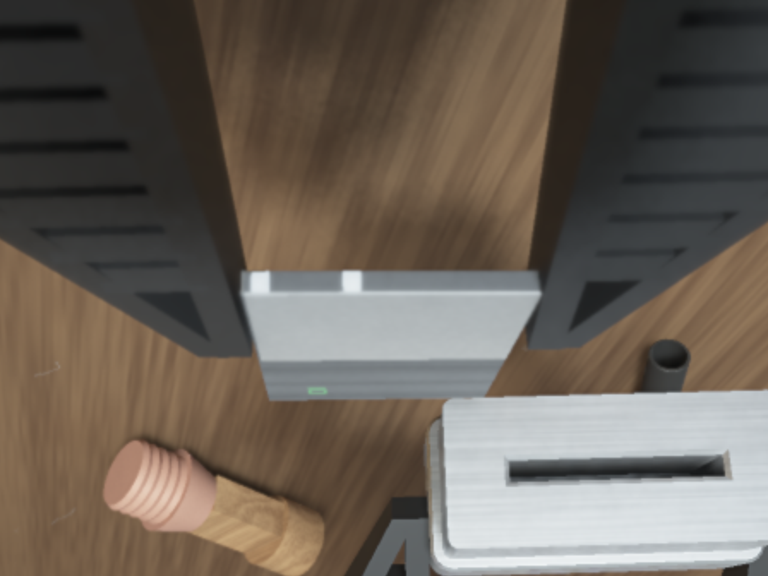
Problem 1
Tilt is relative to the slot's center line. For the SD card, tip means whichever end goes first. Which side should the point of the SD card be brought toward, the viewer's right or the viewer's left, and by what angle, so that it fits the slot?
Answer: The viewer's right, 3°
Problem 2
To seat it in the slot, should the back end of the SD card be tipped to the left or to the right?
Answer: left
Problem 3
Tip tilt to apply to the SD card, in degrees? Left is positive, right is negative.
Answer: -3°
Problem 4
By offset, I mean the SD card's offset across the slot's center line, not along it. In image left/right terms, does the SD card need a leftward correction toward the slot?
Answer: No
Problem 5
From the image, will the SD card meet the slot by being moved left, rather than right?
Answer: No
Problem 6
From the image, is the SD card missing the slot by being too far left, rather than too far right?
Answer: Yes
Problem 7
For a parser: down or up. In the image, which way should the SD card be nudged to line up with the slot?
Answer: down
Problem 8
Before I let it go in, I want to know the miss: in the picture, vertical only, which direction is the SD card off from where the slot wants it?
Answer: Up
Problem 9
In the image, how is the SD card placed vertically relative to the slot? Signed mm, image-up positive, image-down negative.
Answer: +8.2 mm
